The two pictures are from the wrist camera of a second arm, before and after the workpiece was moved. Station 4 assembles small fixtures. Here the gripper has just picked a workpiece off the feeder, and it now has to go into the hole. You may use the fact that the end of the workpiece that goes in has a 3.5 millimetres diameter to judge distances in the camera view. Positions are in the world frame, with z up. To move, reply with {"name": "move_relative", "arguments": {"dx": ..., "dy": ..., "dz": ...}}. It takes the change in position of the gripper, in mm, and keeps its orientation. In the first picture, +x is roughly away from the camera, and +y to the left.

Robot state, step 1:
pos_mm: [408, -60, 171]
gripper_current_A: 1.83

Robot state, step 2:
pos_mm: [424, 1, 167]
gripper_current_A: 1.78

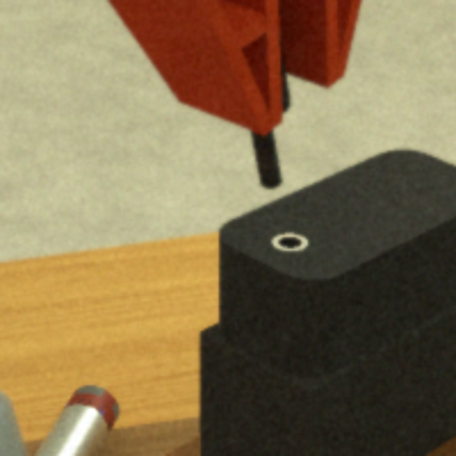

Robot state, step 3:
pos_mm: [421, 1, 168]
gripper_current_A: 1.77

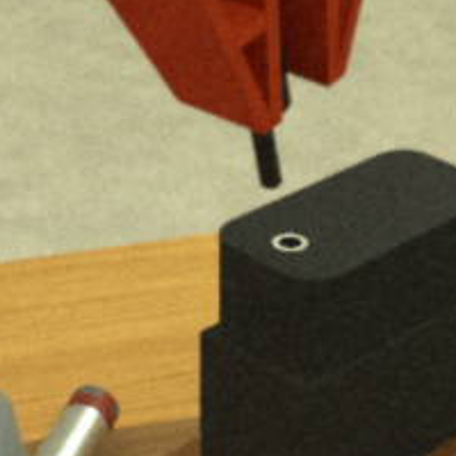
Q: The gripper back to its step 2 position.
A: {"name": "move_relative", "arguments": {"dx": 3, "dy": 0, "dz": -1}}
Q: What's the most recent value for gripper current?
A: 1.77 A
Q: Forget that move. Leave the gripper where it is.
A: {"name": "move_relative", "arguments": {"dx": 0, "dy": 0, "dz": 0}}
